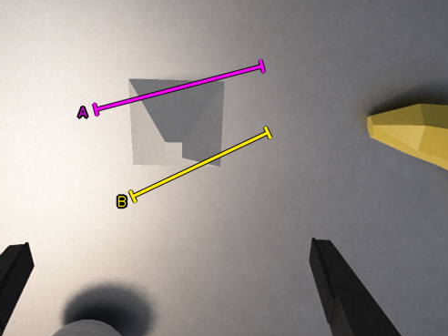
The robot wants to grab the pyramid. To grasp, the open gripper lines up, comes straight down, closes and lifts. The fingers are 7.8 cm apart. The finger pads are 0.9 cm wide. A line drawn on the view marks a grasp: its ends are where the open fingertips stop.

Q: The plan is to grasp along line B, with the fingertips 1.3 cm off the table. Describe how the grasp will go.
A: It slips out of the fingers as they lift.
